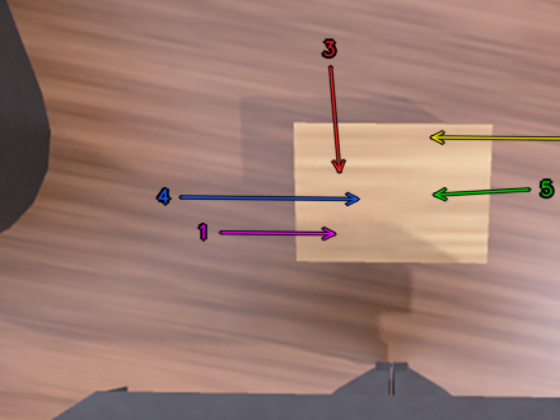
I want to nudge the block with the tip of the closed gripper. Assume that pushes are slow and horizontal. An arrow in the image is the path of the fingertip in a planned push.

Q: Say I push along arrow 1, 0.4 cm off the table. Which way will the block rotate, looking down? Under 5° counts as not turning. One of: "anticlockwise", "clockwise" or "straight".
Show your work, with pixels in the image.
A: The push goes from (221, 232) to (333, 233).
In the image, it goes mostly right.
The center of mass is at (392, 195).
The push's line passes below the center of mass.
Pushing right, below the center of mass, turns it counterclockwise.
Answer: anticlockwise
